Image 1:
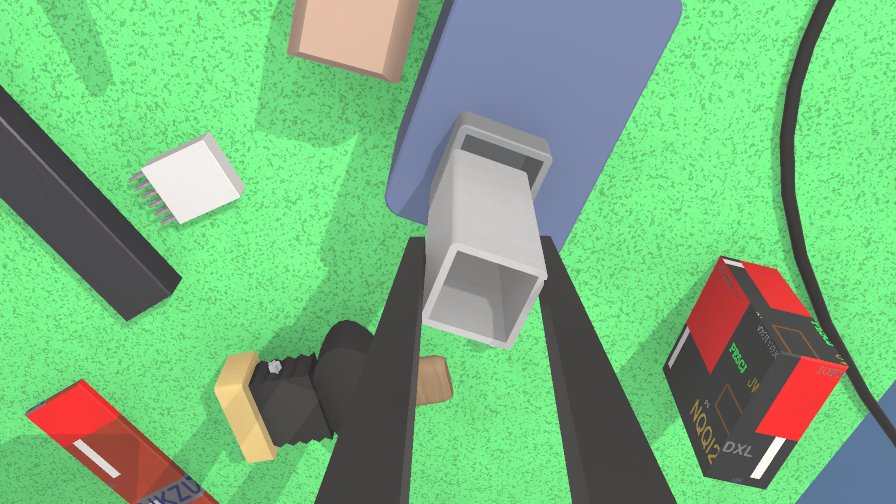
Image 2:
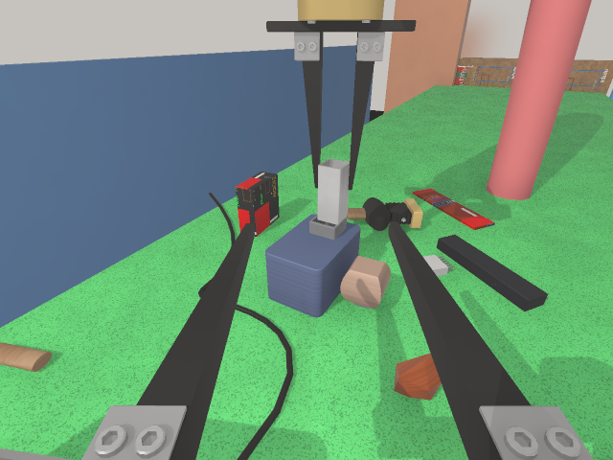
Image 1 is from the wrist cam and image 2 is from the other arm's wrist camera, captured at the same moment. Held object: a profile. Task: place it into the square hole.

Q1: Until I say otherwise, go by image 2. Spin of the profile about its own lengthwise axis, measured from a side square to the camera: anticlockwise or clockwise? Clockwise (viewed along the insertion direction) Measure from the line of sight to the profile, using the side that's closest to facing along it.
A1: Clockwise
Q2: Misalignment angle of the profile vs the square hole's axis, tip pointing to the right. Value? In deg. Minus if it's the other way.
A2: 0
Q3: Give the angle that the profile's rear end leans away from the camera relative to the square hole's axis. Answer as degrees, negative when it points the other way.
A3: 0
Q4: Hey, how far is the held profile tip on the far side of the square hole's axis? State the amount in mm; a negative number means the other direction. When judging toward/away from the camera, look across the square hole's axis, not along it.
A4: 3
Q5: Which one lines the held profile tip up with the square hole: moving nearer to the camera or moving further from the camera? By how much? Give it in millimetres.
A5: Nearer, 3 mm
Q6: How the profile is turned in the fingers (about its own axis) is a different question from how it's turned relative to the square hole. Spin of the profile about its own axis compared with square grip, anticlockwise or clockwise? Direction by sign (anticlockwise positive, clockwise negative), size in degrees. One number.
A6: -21
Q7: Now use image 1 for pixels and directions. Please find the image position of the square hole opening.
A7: (489, 183)
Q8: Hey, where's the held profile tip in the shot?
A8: (477, 194)
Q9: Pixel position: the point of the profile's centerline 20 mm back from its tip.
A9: (479, 231)
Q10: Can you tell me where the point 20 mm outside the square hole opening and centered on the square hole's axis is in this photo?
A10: (493, 219)
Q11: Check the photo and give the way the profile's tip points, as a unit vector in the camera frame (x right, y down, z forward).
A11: [0.01, -0.49, 0.87]
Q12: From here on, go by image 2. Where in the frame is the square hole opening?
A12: (328, 218)
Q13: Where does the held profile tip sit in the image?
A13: (332, 217)
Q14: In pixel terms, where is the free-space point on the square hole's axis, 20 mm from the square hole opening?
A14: (329, 197)
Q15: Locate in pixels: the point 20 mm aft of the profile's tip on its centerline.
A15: (333, 196)
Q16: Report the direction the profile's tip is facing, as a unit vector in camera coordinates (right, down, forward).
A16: [0.00, 0.87, 0.49]
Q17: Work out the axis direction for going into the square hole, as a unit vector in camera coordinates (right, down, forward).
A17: [0.00, 0.87, 0.49]
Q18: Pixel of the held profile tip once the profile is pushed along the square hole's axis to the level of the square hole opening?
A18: (332, 217)
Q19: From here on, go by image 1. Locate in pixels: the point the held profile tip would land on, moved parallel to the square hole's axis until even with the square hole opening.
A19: (477, 194)
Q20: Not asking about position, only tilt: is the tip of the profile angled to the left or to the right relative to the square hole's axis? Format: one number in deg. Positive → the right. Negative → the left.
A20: 0
